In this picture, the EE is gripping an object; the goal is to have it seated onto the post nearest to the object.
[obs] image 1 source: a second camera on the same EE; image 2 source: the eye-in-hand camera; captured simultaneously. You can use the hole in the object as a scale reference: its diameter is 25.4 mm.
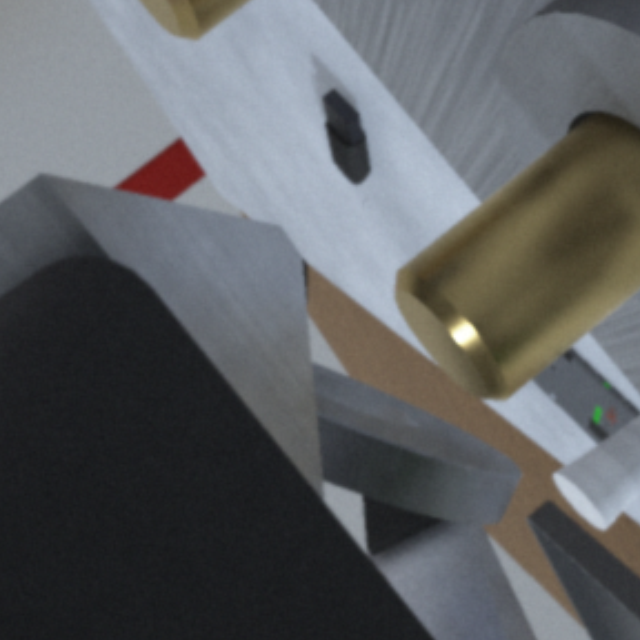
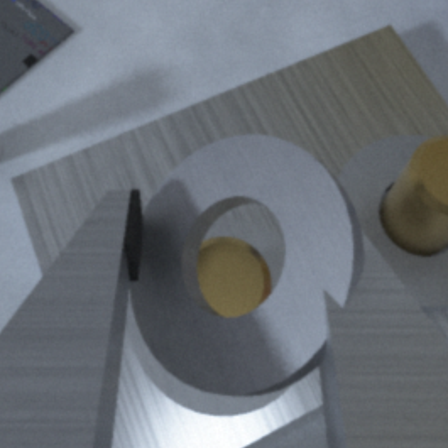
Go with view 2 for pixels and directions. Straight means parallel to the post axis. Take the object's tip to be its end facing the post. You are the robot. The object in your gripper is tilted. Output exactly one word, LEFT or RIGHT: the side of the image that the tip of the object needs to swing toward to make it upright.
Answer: LEFT
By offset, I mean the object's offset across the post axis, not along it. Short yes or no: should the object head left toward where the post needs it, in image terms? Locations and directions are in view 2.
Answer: Yes
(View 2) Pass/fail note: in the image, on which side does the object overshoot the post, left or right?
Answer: Right
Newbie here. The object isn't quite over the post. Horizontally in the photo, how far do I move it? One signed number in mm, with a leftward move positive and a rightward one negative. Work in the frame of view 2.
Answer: +4.7 mm
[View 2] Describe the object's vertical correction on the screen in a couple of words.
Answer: Move it down
